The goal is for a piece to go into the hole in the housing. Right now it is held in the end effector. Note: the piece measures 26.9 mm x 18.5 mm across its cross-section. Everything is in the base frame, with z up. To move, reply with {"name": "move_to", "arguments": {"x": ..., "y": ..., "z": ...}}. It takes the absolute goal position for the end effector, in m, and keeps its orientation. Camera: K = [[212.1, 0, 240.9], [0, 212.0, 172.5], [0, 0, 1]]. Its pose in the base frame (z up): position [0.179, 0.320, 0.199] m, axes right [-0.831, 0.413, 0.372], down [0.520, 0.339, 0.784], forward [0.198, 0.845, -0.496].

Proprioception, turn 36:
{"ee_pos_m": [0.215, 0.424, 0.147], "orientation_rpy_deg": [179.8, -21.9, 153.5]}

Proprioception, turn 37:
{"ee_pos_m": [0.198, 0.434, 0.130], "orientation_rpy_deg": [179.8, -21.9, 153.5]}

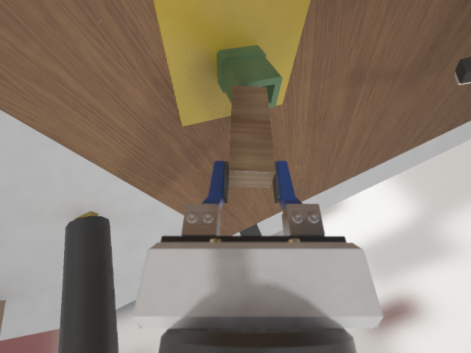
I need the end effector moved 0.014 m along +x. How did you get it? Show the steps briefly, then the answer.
Now at [0.198, 0.434, 0.130]
Move by [0.014, 0.000, 0.000]
x: 0.198 + 0.014 = 0.212
y: 0.434 + 0.000 = 0.434
z: 0.130 + 0.000 = 0.130
Answer: {"name": "move_to", "arguments": {"x": 0.212, "y": 0.434, "z": 0.130}}

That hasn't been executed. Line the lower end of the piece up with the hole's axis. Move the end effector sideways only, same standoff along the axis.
{"name": "move_to", "arguments": {"x": 0.190, "y": 0.449, "z": 0.130}}

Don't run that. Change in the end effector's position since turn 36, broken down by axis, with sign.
[-0.017, 0.010, -0.017]
